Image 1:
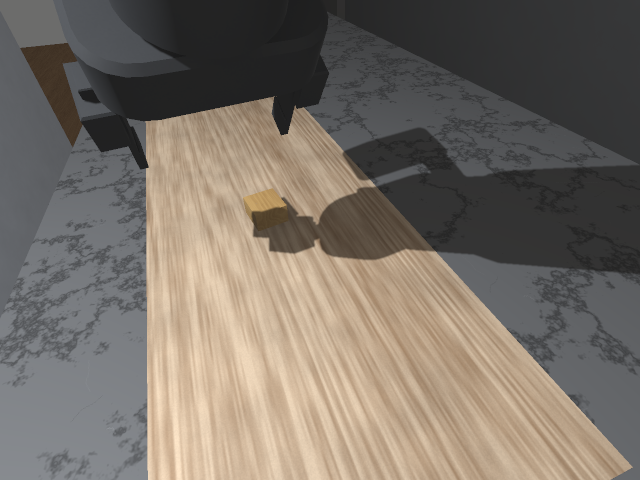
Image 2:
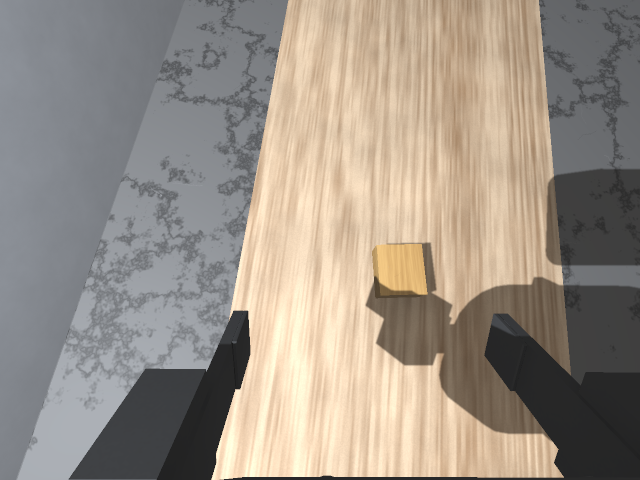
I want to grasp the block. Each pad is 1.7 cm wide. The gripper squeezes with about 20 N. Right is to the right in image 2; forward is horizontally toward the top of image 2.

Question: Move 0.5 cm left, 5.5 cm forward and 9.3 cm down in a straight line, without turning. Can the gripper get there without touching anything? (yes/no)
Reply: no
